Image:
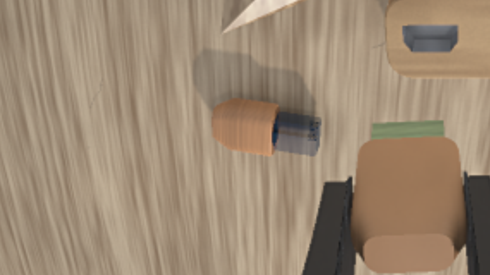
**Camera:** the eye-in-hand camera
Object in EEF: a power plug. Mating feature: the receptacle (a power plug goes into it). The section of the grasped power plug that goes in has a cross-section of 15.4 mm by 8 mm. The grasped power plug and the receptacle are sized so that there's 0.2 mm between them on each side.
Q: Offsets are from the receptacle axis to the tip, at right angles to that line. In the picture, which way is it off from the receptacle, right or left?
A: left
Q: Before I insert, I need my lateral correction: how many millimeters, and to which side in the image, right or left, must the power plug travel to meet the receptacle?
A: 1.3 mm, right
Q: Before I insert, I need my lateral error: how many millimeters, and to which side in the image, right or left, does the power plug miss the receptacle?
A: 1.3 mm, left
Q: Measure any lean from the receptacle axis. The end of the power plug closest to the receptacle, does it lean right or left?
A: It leans left.
